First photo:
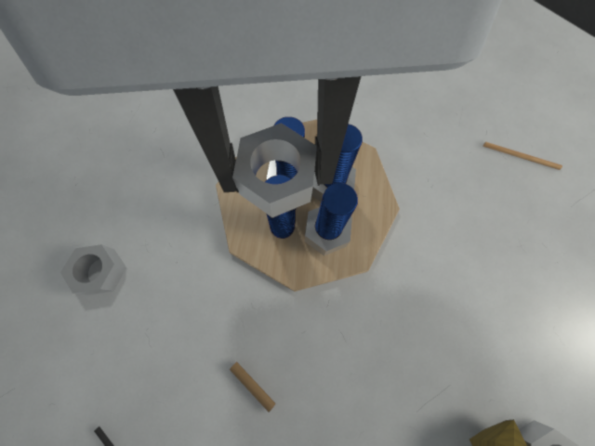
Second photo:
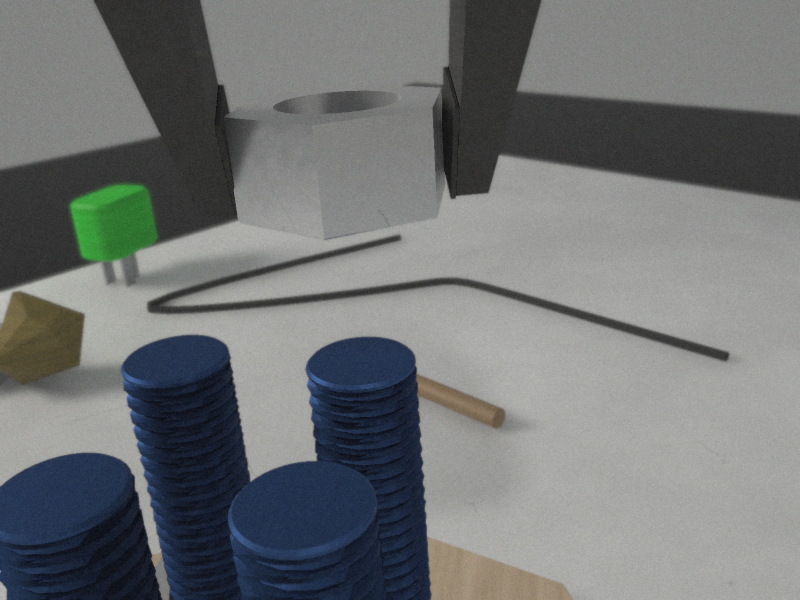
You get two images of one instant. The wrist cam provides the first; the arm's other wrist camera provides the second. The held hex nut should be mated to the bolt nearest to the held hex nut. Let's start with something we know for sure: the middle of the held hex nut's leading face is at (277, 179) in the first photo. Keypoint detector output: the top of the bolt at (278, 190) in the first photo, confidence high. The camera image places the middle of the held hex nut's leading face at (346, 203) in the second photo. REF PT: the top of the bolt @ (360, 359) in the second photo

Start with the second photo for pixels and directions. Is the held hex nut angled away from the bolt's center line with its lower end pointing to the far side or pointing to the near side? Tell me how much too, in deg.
0°
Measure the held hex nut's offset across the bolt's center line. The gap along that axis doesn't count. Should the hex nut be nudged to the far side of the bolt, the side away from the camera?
No
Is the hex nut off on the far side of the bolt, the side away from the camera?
Yes
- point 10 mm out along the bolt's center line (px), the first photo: (278, 182)
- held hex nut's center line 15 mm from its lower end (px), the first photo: (275, 163)
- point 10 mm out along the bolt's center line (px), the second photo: (355, 307)
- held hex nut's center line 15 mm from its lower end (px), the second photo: (338, 114)
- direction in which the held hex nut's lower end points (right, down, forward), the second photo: [0.07, 0.92, 0.40]
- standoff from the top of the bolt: 26 mm
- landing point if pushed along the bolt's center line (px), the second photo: (359, 342)
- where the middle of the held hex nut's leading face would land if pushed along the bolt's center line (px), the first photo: (279, 201)
